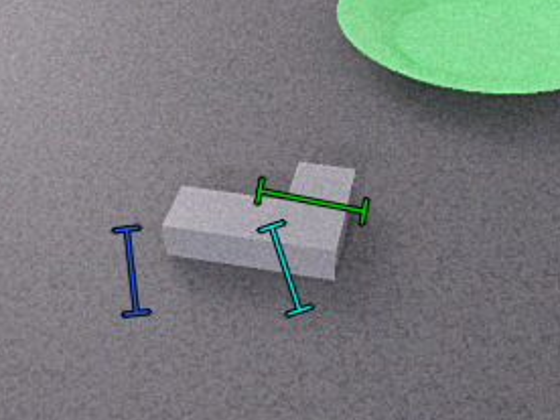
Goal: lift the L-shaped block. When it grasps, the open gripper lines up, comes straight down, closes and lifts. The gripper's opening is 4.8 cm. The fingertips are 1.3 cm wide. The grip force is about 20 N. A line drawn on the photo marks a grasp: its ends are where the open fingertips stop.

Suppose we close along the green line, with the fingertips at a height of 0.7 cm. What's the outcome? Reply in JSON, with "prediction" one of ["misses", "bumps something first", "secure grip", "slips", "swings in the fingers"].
{"prediction": "secure grip"}
